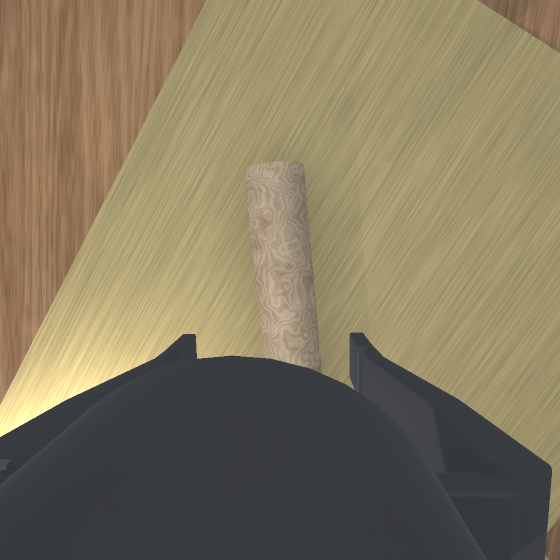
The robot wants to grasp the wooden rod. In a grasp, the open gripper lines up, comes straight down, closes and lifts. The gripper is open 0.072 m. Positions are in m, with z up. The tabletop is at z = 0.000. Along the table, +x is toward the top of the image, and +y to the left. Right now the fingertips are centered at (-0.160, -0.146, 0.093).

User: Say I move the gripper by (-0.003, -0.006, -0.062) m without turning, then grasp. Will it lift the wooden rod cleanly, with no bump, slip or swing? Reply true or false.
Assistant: false

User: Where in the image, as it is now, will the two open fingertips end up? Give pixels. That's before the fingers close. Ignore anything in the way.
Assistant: (232, 328) and (343, 327)
